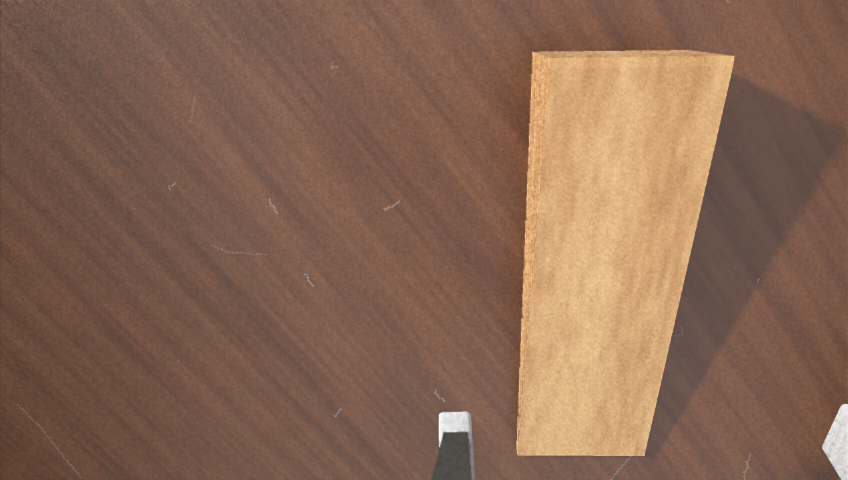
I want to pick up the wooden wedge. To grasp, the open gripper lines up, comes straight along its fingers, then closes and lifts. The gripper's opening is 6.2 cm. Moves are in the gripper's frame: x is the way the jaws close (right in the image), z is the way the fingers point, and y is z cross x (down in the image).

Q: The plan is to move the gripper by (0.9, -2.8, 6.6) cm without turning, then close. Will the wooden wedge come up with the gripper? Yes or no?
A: Yes

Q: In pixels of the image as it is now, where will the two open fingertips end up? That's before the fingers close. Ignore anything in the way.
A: (492, 129) and (759, 120)

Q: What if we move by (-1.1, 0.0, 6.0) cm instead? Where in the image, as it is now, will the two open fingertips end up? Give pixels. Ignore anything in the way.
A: (413, 242) and (660, 234)

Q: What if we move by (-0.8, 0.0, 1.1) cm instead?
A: (428, 387) and (758, 380)

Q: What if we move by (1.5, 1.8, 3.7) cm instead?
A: (527, 356) and (792, 350)

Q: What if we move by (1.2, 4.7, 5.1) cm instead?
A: (504, 395) and (728, 391)
